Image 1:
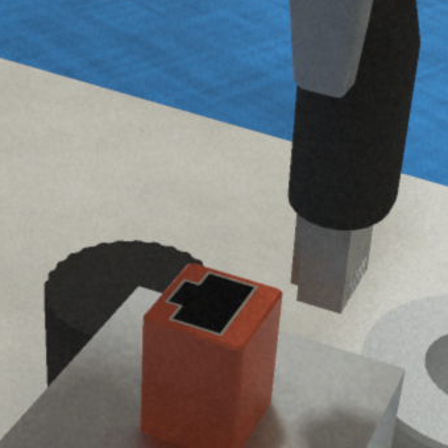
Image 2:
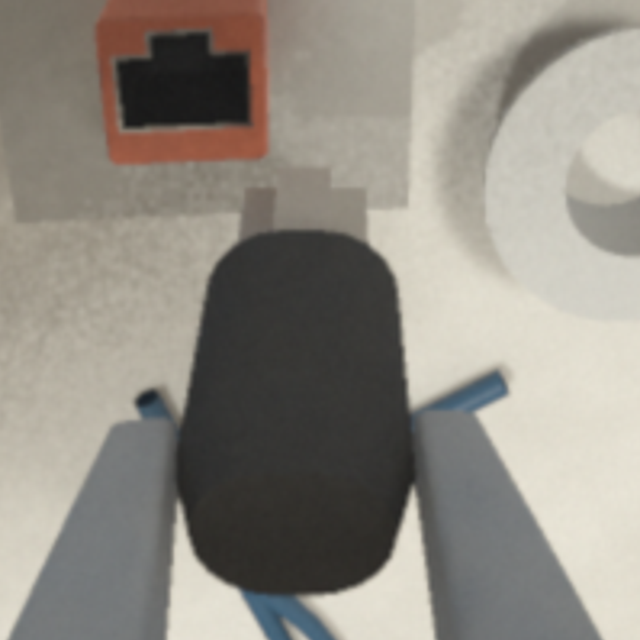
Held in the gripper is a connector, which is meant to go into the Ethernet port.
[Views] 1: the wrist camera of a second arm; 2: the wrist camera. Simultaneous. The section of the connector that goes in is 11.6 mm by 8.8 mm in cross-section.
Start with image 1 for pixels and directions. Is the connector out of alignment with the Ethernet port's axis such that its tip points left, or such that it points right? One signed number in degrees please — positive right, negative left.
1

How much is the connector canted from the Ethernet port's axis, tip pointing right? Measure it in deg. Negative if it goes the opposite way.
1

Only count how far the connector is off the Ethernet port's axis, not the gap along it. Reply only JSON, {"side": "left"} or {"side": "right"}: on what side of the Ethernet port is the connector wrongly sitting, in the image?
{"side": "right"}

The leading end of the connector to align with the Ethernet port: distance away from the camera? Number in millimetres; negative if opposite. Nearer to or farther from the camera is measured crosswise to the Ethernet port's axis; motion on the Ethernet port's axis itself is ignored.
-6

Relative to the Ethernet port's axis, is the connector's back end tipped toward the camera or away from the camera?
Toward

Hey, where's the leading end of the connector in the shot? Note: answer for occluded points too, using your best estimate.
x=332, y=285

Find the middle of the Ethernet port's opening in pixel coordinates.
x=214, y=302

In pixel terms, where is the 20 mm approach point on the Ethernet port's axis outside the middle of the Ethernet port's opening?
x=222, y=177

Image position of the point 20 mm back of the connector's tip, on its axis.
x=346, y=166

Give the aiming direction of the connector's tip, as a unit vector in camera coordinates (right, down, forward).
[-0.07, 0.80, 0.60]

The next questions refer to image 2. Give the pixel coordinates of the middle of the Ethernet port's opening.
x=182, y=91

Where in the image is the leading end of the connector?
x=306, y=216

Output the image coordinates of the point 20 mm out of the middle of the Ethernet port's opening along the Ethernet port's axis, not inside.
x=163, y=185

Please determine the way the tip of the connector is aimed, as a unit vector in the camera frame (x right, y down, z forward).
[0.03, -0.61, 0.79]

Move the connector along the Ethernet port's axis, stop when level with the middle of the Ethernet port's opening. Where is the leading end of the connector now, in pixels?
x=305, y=214

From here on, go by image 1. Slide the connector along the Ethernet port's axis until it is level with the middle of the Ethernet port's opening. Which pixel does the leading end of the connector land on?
x=332, y=288
